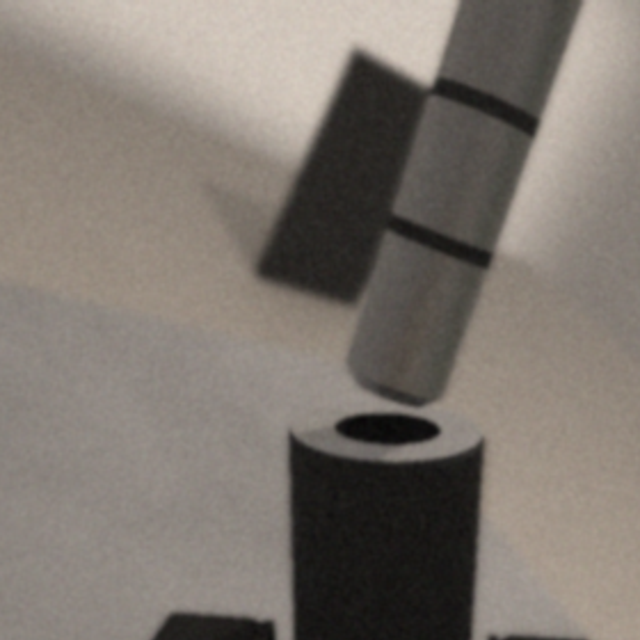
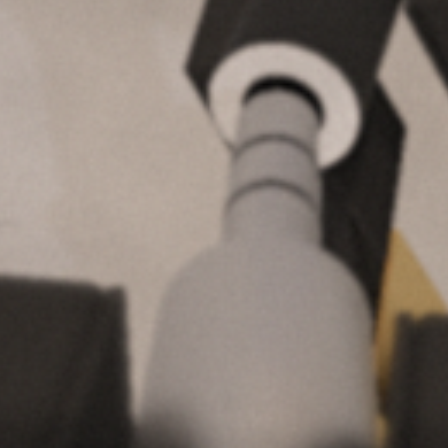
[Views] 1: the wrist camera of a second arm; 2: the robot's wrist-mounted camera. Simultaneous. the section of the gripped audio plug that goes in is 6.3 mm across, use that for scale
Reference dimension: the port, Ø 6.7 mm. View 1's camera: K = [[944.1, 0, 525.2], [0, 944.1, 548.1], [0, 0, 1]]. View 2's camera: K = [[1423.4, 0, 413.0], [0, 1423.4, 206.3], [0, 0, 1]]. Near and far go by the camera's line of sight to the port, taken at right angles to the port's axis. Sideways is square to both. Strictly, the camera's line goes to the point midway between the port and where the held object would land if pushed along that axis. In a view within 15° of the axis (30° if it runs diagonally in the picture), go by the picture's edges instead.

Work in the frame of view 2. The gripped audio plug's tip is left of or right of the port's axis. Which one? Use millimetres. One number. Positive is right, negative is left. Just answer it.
0.1
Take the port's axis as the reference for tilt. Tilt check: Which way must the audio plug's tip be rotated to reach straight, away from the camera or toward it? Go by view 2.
The tip must be rotated 16.1° toward the camera.
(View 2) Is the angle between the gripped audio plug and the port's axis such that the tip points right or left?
Left
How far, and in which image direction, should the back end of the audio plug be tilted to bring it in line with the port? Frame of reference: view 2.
7.1° to the left
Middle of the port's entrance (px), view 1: [388, 428]
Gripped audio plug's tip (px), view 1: [390, 393]
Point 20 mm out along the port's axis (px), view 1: [395, 70]
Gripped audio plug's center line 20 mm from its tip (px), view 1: [503, 54]
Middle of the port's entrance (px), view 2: [283, 109]
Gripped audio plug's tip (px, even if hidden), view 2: [277, 126]
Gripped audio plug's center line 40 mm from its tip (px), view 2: [257, 432]
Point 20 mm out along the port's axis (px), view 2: [213, 277]
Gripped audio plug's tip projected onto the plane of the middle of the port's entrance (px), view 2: [284, 109]
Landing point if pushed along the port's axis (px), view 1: [389, 428]
